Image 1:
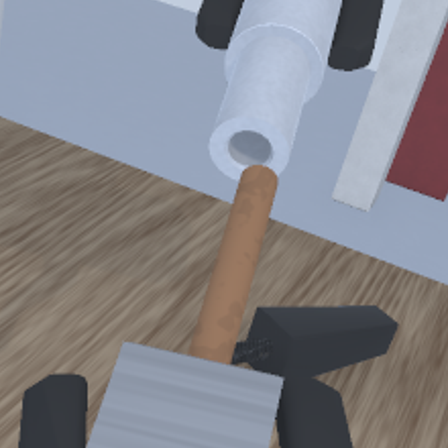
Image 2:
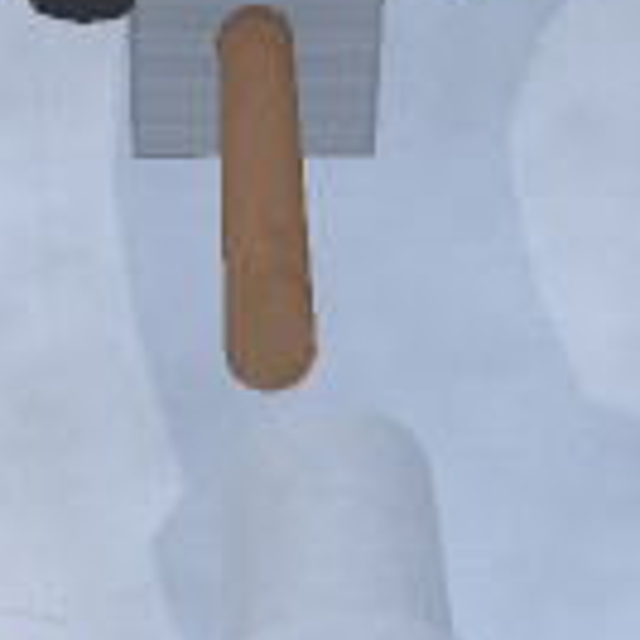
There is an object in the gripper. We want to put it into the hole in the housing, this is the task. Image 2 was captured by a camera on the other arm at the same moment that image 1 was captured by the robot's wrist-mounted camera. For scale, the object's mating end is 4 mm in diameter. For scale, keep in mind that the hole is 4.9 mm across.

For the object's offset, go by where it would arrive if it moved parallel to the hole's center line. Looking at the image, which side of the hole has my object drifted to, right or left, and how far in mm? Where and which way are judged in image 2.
Left, 2.0 mm
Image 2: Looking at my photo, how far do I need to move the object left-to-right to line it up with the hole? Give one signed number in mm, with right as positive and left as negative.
+2.0 mm
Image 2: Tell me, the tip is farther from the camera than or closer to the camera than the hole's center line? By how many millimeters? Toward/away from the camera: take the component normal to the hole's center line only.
closer, 2.5 mm
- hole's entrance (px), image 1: (248, 151)
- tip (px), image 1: (259, 180)
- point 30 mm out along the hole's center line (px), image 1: (187, 355)
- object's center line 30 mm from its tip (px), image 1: (195, 404)
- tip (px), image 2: (270, 352)
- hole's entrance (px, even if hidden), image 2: (326, 492)
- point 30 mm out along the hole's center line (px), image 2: (299, 144)
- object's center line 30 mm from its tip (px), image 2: (255, 38)
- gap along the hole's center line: 7.0 mm
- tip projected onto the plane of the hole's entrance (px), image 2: (275, 446)
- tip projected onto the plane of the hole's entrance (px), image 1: (271, 137)
